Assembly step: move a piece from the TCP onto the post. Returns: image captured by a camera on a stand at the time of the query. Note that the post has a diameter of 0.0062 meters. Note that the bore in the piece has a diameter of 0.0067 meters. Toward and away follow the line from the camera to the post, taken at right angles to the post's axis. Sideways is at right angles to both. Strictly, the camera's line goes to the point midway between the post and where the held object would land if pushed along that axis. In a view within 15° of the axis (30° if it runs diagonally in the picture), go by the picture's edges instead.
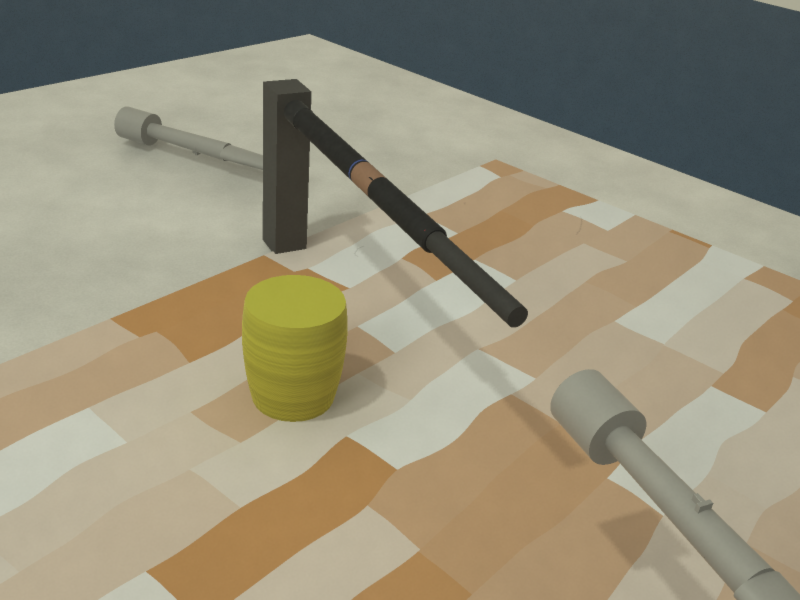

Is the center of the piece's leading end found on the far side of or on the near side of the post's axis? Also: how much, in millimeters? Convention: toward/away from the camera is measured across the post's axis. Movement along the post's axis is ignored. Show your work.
Leading end at x=577, y=395, post at x=517, y=317
Gap along the axis ≈ 21.2 mm
Pushed straight on, it lands at x=528, y=348
Its miss has a component of 29.4 px to the far side
Scale that way ≈ 2.53 px/mm
Offset = 29.4 / 2.53 = 11.6 mm
So: Far side, 11.6 mm
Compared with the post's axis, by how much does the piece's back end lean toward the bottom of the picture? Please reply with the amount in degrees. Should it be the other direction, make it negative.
2
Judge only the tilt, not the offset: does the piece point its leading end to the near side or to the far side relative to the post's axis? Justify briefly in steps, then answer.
If it were straight, the piece would be seen about 55° from end-on
It's seen about 52° from end-on
Its back end leans 55 - 52 = 3° to the near side, so its leading end points to the far side
So: Far side
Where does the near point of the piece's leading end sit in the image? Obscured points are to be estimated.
x=562, y=381
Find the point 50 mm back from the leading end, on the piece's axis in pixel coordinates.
x=714, y=539
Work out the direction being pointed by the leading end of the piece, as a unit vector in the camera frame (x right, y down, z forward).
[-0.41, -0.51, 0.76]
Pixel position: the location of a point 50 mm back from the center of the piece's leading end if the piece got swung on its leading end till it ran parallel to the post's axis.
x=724, y=535
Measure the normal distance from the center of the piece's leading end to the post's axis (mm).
12.3 mm
